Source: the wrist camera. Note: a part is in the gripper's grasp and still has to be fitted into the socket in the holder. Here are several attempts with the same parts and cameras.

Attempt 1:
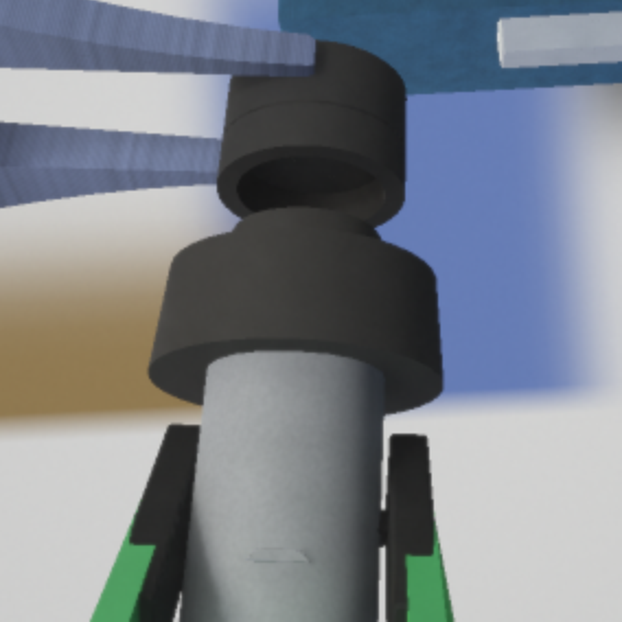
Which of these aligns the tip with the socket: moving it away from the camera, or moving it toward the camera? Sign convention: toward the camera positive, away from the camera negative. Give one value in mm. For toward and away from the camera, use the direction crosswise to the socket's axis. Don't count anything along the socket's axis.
-6.4

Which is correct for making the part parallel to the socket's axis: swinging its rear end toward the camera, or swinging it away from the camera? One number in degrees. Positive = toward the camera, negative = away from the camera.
4
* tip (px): (307, 237)
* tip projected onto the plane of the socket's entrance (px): (311, 177)
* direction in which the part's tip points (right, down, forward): [0.02, -0.86, 0.51]

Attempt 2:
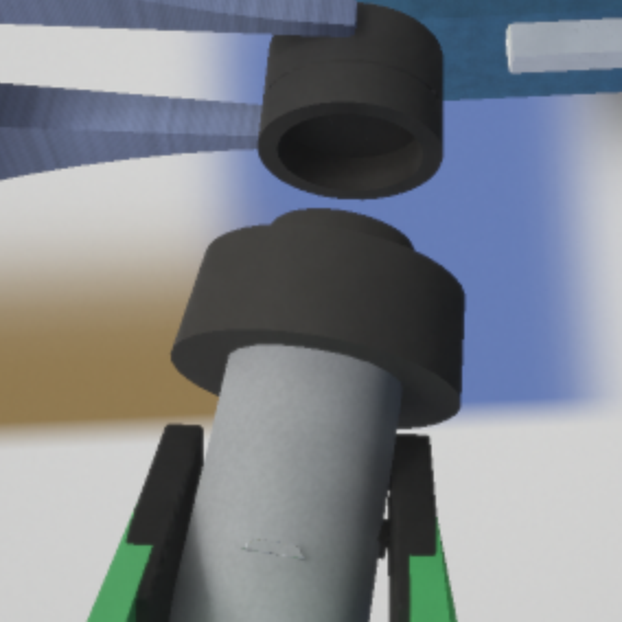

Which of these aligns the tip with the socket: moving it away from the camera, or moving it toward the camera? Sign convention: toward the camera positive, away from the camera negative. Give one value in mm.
-3.2

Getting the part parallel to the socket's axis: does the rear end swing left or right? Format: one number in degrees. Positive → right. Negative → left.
7

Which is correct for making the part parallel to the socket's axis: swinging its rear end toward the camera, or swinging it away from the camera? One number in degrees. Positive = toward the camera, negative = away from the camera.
3
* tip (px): (342, 242)
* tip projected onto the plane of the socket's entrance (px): (347, 145)
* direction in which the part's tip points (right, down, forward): [0.15, -0.83, 0.54]

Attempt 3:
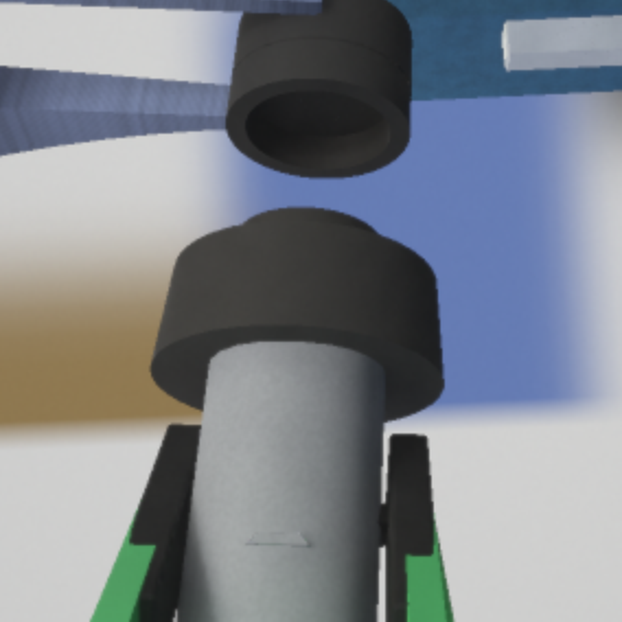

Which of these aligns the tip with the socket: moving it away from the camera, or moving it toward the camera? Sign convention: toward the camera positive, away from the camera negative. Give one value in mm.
0.0

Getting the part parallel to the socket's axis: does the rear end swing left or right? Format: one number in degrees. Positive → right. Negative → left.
0

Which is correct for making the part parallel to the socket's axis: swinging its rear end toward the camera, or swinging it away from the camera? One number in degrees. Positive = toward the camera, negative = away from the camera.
0
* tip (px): (309, 241)
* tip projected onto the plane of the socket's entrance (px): (318, 132)
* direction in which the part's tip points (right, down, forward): [0.03, -0.82, 0.58]

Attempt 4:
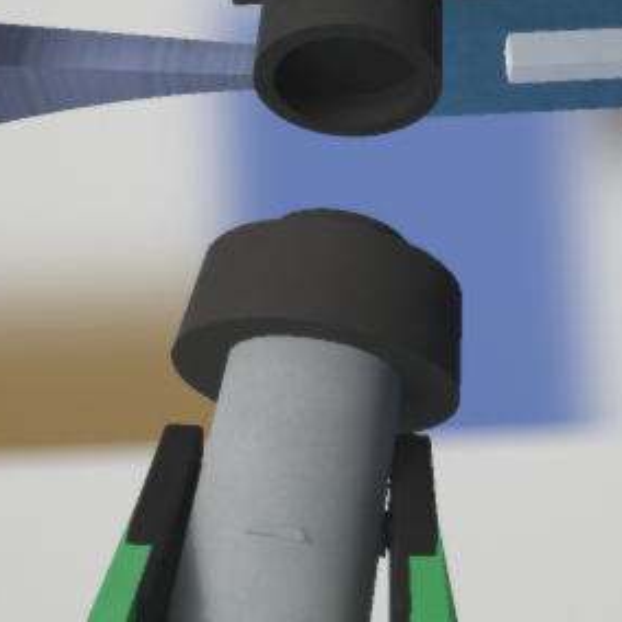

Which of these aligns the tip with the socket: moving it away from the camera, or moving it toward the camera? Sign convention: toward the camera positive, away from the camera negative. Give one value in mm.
11.5

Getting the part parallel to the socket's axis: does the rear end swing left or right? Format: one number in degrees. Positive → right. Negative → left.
6

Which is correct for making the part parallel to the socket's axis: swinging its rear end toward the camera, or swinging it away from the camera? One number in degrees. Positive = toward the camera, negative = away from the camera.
-1
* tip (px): (340, 246)
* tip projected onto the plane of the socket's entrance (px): (347, 118)
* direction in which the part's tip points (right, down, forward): [0.13, -0.79, 0.60]

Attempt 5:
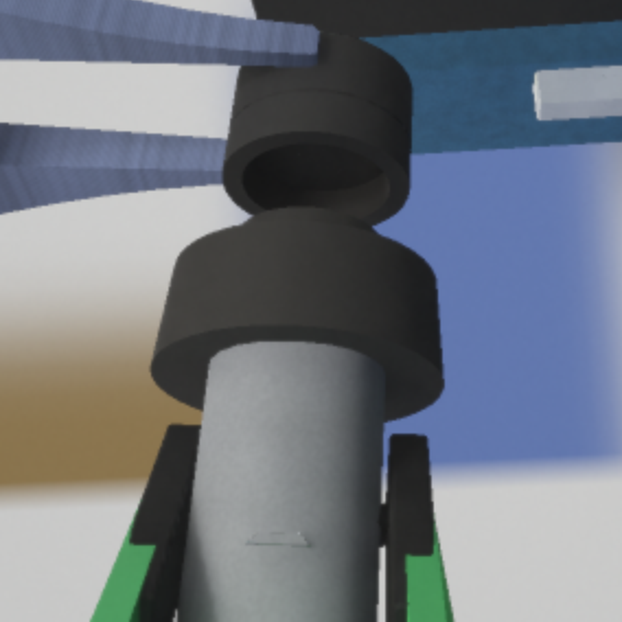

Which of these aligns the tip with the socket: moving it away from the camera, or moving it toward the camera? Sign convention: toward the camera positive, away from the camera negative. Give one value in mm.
-2.3

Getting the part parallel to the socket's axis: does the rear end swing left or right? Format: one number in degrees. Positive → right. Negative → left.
-1

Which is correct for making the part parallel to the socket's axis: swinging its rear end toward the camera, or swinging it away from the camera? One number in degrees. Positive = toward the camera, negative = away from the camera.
3
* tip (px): (309, 241)
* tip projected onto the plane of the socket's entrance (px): (315, 179)
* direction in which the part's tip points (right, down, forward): [0.03, -0.82, 0.58]

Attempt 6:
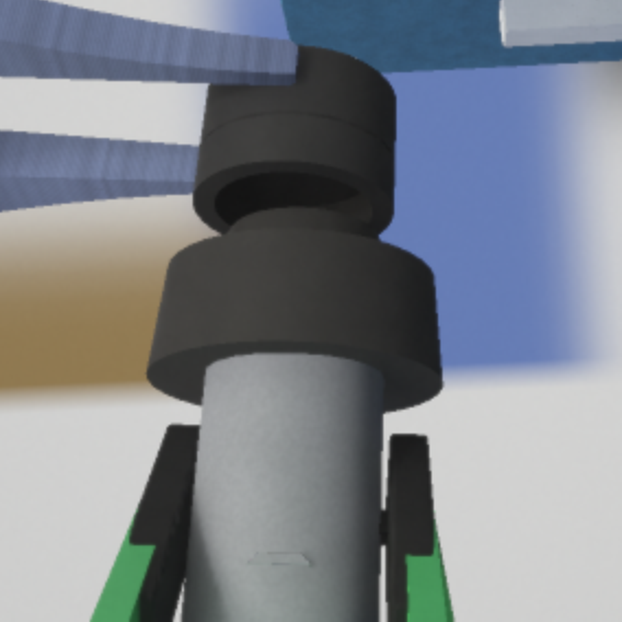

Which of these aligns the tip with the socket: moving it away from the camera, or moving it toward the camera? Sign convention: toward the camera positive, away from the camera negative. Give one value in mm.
2.3

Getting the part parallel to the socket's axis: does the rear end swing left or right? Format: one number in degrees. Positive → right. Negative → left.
-1

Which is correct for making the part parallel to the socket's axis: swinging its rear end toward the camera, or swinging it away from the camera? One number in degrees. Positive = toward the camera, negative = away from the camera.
3
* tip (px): (304, 237)
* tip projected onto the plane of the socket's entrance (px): (306, 216)
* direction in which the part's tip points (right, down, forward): [0.01, -0.87, 0.50]

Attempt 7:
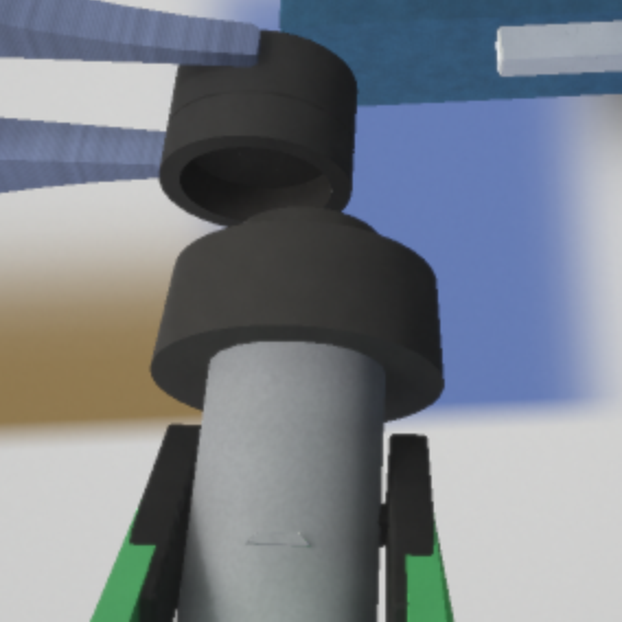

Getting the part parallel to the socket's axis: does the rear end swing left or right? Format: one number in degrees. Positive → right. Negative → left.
0

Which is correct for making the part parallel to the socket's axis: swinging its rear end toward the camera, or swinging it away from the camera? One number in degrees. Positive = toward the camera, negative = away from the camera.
0
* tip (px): (309, 241)
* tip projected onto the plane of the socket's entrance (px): (313, 191)
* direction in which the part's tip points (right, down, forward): [0.03, -0.82, 0.58]

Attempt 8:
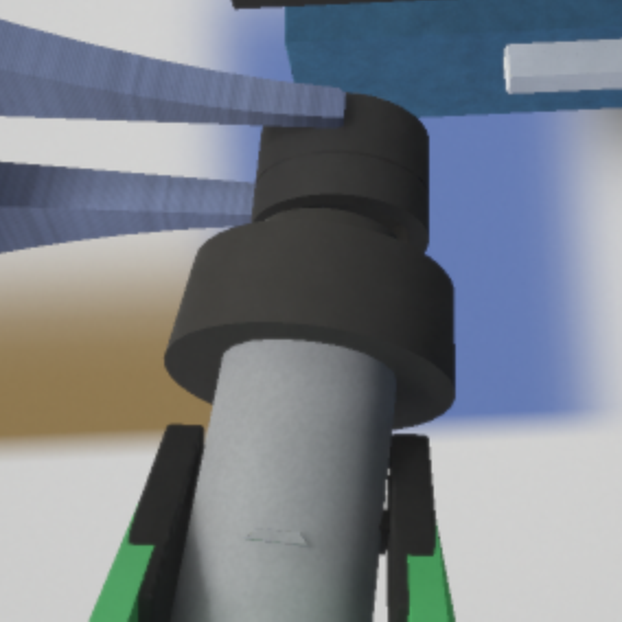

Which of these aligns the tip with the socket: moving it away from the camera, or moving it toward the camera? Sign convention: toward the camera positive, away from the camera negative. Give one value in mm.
-16.9

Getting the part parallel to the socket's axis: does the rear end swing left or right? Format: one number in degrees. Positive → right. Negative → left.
4
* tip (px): (330, 243)
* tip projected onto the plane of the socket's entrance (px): (333, 196)
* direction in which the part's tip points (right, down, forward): [0.10, -0.81, 0.58]
